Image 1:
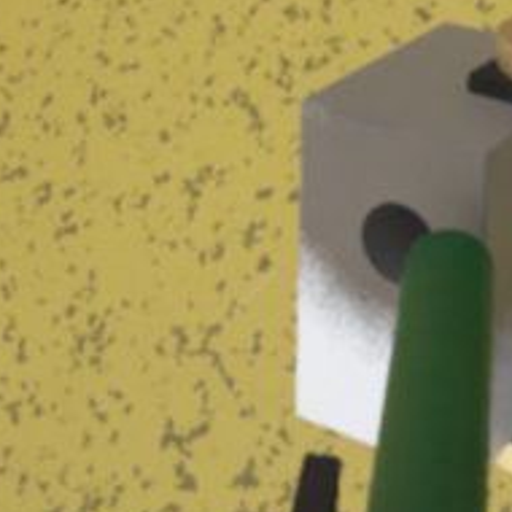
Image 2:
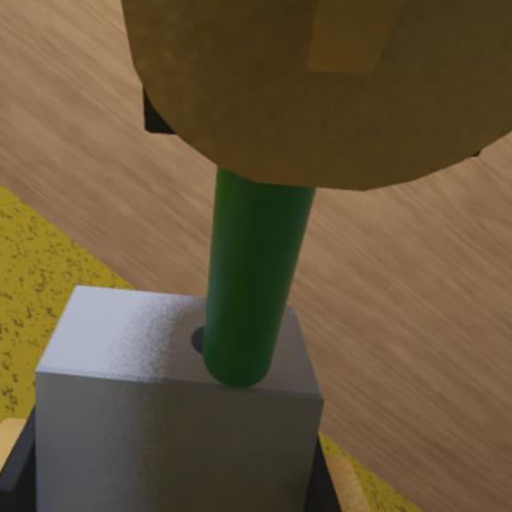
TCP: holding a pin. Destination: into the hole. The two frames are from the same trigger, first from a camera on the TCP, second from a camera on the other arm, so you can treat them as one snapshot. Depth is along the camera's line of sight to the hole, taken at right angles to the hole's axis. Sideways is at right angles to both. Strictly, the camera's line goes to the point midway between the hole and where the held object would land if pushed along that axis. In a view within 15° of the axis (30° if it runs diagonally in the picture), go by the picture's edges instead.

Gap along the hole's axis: 4 mm
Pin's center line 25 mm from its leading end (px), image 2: (258, 224)
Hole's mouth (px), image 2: (221, 341)
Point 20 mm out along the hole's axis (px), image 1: (282, 338)

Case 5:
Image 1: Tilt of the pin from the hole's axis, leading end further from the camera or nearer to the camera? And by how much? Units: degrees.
Further, 16 deg

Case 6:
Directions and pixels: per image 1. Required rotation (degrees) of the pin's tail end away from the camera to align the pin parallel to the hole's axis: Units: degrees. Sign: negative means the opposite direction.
+16
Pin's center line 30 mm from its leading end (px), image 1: (428, 491)
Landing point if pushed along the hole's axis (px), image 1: (466, 254)
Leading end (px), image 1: (449, 269)
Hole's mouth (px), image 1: (398, 244)

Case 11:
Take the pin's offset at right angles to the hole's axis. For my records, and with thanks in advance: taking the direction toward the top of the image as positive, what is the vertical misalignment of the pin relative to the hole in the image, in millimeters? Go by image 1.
-5 mm
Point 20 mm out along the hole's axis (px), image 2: (236, 213)

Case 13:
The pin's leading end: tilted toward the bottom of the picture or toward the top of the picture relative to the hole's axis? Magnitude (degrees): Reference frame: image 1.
Up, 21 deg

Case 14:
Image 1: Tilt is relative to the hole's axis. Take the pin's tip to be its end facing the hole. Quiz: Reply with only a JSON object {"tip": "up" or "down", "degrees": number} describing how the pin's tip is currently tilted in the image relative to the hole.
{"tip": "up", "degrees": 21}
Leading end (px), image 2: (236, 354)

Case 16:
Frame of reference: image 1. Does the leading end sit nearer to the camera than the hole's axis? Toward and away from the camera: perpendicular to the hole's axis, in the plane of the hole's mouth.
Yes

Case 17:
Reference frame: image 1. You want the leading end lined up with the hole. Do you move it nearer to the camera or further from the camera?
Further
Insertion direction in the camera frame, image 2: [-0.07, 0.95, 0.30]
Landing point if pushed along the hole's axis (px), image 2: (233, 378)

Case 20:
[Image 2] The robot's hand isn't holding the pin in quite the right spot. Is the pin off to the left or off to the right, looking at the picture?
It's off to the right.
